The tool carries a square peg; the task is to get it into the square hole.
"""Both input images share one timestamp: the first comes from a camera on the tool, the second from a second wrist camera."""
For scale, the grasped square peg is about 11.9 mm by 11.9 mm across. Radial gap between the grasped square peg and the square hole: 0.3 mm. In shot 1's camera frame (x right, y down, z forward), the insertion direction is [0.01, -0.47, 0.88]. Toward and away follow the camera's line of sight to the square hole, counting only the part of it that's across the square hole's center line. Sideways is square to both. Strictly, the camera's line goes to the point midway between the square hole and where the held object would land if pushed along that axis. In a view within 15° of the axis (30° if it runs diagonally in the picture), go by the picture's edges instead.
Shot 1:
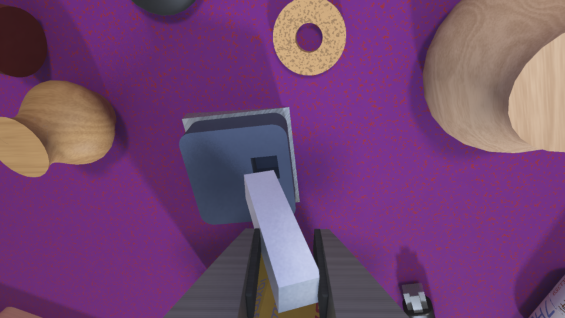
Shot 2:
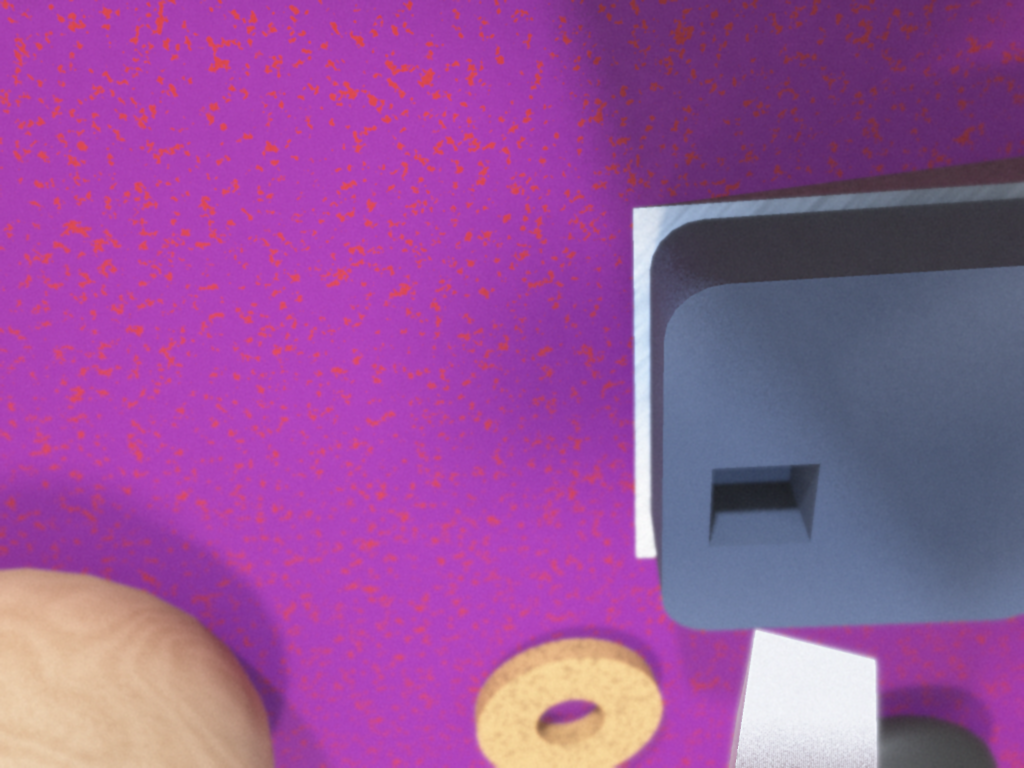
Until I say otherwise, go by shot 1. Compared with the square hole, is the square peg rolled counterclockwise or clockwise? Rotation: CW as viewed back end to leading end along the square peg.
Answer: clockwise

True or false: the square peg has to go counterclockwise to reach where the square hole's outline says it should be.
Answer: True.

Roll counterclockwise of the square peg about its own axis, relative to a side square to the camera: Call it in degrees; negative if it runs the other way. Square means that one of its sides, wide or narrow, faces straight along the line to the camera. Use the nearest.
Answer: -14

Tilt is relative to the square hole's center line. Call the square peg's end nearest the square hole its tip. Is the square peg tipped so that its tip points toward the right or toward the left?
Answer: Its tip points toward the left.

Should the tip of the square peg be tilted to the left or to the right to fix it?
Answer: The tip should be tilted to the right.

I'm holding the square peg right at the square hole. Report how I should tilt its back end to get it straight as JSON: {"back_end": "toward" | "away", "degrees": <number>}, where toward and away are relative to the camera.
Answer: {"back_end": "toward", "degrees": 4}

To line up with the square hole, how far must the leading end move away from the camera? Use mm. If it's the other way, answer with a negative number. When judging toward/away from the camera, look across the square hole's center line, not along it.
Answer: 4.9

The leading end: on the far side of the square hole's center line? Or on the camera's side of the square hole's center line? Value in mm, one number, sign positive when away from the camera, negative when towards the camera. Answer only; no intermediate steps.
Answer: -4.9
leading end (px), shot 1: (259, 184)
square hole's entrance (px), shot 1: (265, 168)
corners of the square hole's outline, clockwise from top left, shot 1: (250, 158), (276, 155), (280, 178), (254, 180)
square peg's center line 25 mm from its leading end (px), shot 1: (275, 228)
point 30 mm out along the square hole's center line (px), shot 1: (260, 205)
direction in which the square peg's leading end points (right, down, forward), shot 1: [-0.28, -0.55, 0.79]
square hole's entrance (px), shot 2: (762, 506)
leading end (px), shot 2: (803, 687)
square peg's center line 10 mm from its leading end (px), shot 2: (797, 759)
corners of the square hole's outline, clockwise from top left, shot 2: (712, 468), (820, 463), (810, 542), (708, 546)
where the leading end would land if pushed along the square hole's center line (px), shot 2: (761, 538)
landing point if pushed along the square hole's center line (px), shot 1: (263, 158)
